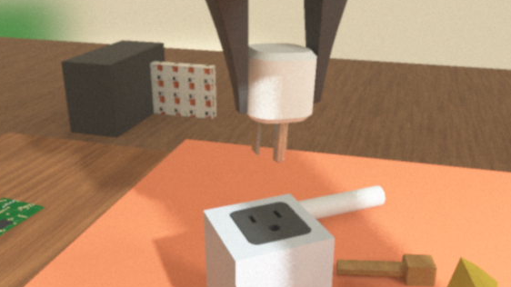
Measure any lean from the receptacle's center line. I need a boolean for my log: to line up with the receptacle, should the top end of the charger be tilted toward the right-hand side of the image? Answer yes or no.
no

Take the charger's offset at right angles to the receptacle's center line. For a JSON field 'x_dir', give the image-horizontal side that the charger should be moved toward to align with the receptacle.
left

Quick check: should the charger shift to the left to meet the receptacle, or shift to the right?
It should shift to the left.

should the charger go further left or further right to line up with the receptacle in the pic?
further left
